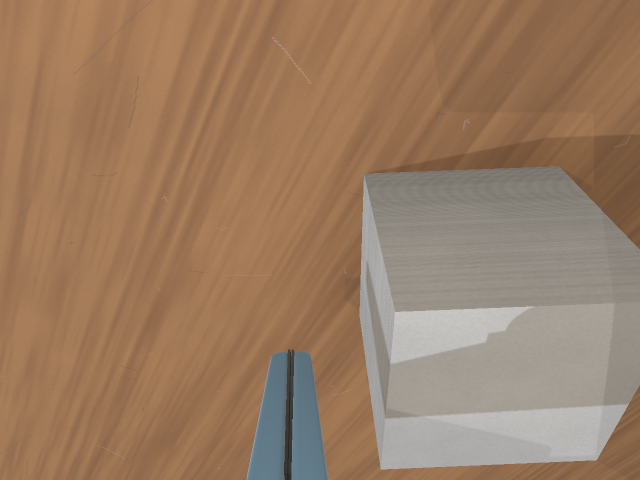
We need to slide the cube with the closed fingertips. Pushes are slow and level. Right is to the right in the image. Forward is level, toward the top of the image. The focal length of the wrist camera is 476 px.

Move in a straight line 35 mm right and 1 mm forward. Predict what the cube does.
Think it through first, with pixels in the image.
The push goes from [291, 362] to [427, 356].
In the image, it goes mostly right.
The center of mass is at [474, 310]. Projected to the push's height, it's at [492, 352].
The push's line passes through the center of mass.
Pushing right, through the center of mass, slides it with almost no turn.
Answer: It slides along with almost no turn.
